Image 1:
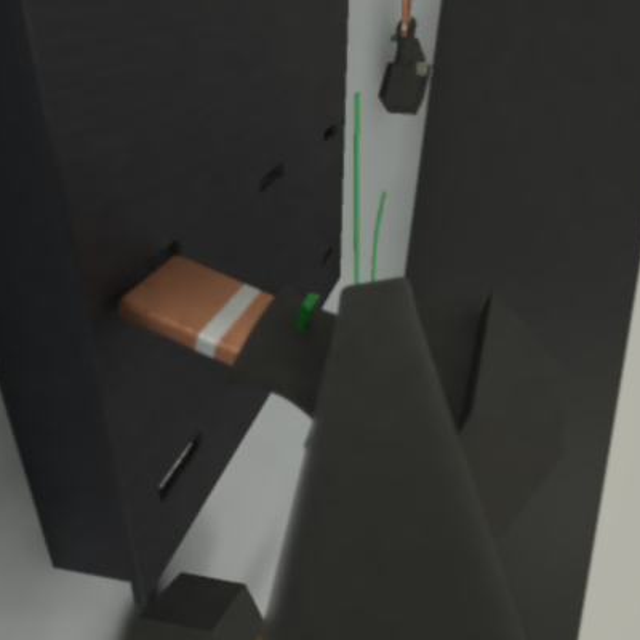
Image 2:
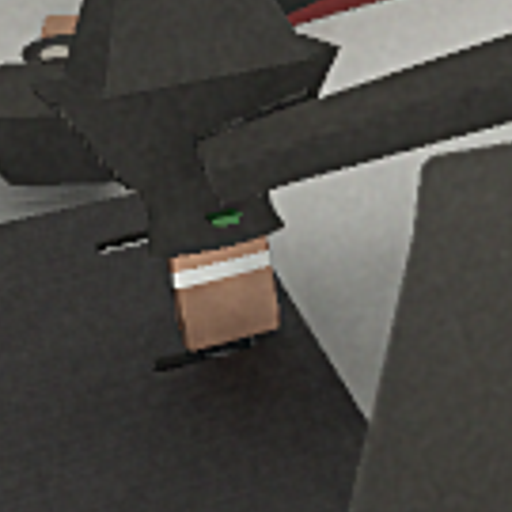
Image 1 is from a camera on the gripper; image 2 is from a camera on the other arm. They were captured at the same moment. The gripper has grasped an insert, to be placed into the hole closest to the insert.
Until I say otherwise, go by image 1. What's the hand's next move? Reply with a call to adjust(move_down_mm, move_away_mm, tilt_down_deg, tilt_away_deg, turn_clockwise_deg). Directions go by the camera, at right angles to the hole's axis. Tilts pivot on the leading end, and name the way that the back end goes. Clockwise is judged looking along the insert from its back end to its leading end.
adjust(-3.0, 5.9, -17, -6, 3)
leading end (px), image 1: (148, 283)
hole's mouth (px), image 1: (156, 267)
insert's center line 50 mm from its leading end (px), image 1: (417, 399)
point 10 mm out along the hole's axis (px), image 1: (208, 273)
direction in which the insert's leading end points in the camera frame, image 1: [-0.92, -0.40, -0.01]
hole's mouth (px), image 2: (203, 353)
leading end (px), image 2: (232, 337)
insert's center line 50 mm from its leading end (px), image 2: (190, 92)
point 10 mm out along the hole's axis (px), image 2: (198, 314)
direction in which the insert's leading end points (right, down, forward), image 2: [0.09, 0.89, 0.44]
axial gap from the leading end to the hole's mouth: 2 mm
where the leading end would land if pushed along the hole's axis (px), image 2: (233, 343)
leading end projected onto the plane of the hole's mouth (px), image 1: (139, 282)
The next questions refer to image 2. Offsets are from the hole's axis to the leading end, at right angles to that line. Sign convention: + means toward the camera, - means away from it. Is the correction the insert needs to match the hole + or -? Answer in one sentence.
The correction is +.
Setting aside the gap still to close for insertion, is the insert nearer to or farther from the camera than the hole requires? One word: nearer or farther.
farther
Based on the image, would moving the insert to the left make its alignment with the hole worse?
No
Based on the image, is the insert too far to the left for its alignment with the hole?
No
